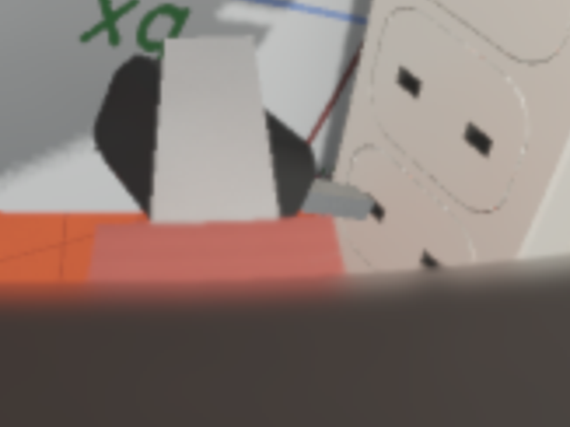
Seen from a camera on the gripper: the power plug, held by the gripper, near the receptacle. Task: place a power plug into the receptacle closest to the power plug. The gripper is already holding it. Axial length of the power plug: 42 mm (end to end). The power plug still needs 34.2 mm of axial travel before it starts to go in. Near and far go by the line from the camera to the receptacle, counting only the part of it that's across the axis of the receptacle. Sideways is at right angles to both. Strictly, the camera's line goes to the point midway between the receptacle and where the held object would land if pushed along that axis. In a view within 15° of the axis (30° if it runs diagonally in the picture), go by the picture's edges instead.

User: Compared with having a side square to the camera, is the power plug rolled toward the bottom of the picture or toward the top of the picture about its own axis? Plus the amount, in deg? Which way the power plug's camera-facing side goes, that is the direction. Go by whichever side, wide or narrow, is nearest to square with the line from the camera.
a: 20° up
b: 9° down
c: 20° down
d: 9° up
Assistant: c
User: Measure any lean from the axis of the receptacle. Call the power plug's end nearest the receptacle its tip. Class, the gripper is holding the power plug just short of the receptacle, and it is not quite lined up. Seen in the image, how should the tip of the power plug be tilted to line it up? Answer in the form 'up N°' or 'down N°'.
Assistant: up 24°
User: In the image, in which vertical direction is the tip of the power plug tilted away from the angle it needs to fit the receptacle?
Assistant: Down
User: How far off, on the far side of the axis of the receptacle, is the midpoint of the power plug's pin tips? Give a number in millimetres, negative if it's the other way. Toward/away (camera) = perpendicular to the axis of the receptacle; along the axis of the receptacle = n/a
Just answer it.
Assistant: -2
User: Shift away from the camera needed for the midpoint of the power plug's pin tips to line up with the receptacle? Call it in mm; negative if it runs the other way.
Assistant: +2
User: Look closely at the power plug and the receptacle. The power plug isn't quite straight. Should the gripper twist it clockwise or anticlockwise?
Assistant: clockwise
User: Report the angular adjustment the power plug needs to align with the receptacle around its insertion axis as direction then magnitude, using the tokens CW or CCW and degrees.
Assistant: CW 12
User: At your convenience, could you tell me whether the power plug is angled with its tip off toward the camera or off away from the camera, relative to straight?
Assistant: Away
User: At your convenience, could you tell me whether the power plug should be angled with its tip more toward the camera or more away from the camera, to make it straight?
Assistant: Toward
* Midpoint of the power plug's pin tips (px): [328, 176]
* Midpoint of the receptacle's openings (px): [442, 110]
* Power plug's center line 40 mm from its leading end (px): [149, 141]
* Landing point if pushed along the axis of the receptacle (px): [452, 121]
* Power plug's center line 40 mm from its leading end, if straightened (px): [143, 250]
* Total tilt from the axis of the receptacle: 28°
